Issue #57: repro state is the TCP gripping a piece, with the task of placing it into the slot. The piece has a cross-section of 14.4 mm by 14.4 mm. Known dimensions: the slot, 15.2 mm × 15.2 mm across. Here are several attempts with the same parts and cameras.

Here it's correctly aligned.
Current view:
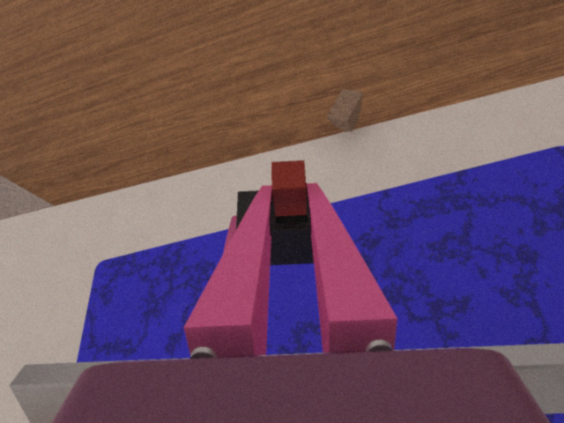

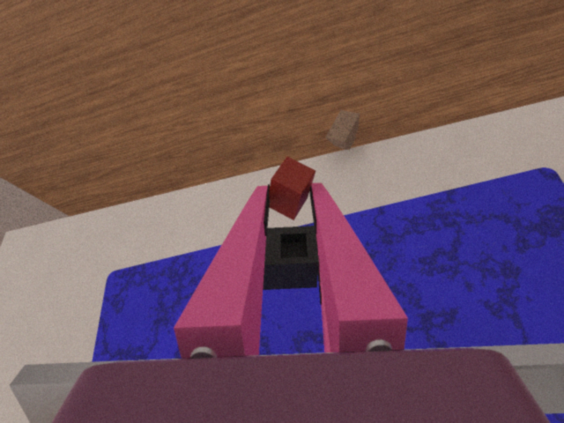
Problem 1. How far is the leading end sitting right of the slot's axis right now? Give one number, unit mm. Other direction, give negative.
-2

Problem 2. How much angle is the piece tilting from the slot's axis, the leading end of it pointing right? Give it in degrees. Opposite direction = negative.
-9

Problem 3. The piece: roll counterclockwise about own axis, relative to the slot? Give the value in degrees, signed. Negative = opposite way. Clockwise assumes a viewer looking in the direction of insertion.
-30

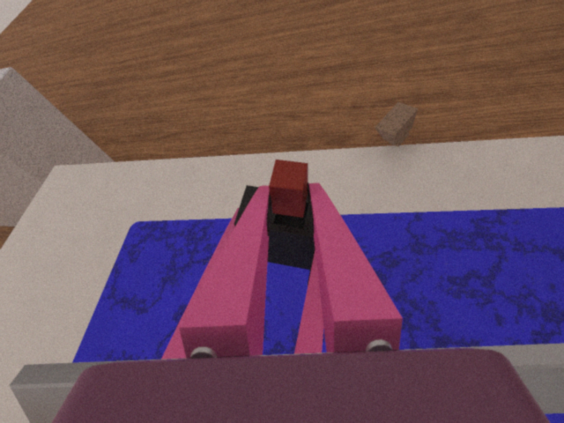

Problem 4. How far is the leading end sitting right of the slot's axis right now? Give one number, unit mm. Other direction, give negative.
0

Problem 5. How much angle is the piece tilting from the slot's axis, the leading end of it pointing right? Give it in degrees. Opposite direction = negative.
0

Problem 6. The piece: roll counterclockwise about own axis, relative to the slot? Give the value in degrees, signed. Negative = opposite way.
2

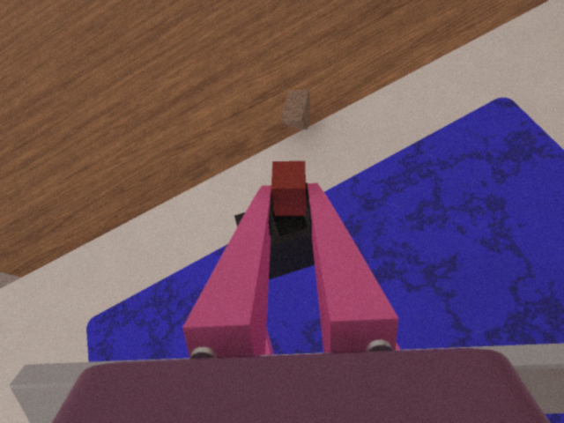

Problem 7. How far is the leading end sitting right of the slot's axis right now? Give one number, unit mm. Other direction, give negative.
2

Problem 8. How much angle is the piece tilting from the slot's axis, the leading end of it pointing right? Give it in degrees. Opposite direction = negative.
-3

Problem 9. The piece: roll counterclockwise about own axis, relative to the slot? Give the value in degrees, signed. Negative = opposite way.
-18

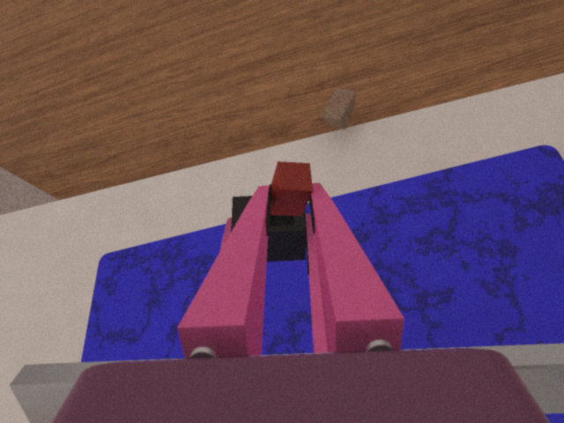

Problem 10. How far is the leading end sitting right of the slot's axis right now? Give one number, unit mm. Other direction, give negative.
3

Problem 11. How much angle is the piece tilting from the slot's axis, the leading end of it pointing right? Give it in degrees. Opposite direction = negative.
-13

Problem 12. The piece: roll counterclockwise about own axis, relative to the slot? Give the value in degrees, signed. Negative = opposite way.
2

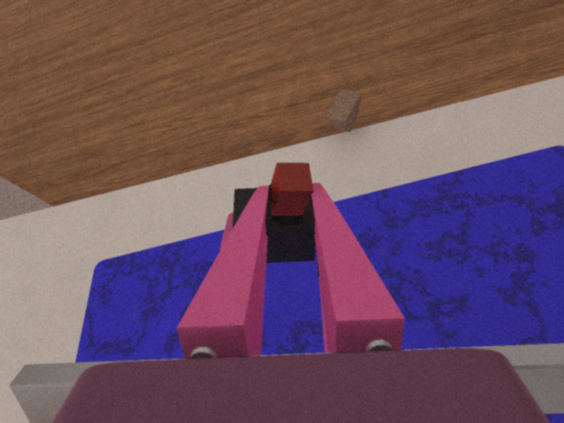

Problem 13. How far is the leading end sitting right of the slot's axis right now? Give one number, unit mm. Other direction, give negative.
-1

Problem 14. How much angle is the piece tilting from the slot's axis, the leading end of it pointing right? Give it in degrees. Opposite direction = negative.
-13

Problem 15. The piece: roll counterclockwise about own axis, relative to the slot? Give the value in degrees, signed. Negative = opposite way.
5

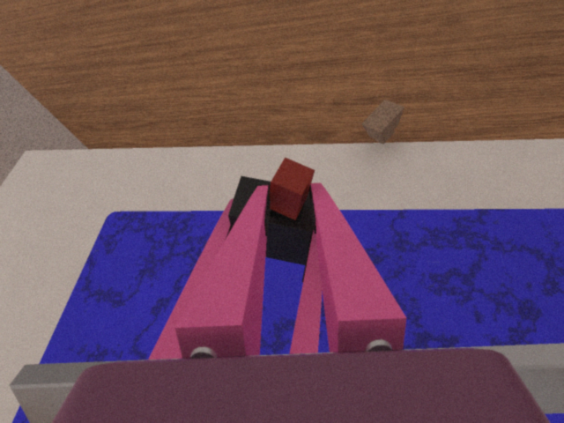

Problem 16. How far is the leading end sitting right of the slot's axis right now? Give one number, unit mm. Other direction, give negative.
0

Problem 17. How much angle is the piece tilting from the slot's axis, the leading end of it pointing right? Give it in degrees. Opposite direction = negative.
-4

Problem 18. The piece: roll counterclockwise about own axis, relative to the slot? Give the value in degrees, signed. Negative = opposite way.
-13

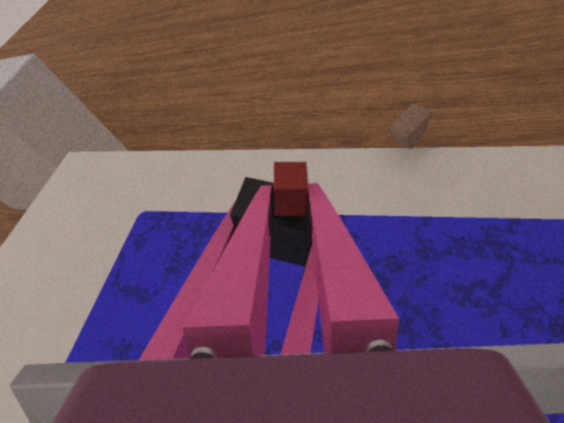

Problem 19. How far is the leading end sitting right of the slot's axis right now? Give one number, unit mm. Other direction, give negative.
0

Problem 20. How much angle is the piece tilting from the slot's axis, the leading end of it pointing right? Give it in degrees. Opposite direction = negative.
-4

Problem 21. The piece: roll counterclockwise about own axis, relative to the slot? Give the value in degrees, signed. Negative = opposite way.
18
